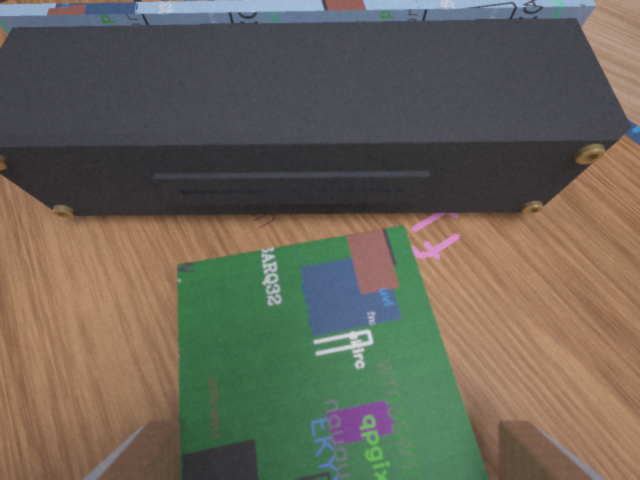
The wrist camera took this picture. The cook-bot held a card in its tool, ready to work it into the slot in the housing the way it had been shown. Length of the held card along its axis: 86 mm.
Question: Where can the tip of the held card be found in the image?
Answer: (293, 244)

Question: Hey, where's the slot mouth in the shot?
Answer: (292, 191)

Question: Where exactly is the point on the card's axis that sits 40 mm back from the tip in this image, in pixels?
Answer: (327, 437)

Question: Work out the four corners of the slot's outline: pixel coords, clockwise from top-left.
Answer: (182, 190), (402, 188), (401, 192), (185, 194)

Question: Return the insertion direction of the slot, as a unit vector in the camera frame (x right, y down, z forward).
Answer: [0.00, -0.90, 0.43]

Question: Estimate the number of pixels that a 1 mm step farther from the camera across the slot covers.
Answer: 2.2

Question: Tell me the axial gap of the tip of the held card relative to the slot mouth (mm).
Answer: 13 mm

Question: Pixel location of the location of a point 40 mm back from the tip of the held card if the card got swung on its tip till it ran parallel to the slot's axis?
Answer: (286, 441)

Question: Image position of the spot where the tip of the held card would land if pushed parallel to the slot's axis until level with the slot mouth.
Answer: (295, 196)

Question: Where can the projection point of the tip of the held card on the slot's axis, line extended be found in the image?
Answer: (290, 240)

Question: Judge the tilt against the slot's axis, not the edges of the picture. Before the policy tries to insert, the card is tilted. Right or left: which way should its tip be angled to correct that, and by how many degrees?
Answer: Right, 10.8 degrees

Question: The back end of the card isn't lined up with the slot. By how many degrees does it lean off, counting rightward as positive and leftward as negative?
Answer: +10.8°

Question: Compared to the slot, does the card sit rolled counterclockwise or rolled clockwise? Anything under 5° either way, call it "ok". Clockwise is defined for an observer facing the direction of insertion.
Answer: ok

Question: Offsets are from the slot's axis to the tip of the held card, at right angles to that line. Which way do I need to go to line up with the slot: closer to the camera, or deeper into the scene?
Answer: Closer to the camera.

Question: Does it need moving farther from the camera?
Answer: No.
